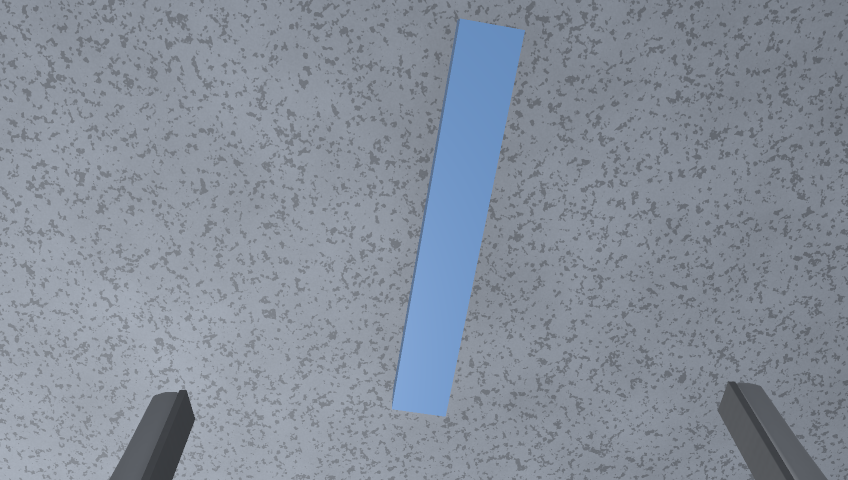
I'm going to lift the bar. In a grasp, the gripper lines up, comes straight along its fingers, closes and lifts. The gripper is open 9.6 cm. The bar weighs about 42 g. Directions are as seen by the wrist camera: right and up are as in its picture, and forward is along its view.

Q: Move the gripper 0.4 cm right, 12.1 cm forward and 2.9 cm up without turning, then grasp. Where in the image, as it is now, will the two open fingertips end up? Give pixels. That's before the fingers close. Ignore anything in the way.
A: (323, 241) and (578, 238)

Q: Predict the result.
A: It's held firmly, and lifts cleanly.

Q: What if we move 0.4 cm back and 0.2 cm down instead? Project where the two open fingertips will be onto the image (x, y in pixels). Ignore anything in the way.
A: (182, 422) and (733, 413)

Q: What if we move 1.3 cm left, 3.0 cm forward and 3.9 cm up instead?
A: (185, 197) and (604, 192)

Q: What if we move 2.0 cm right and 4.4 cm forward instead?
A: (338, 357) and (717, 351)

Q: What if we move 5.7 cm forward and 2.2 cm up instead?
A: (270, 269) and (621, 264)

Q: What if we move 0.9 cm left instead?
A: (143, 403) and (674, 395)
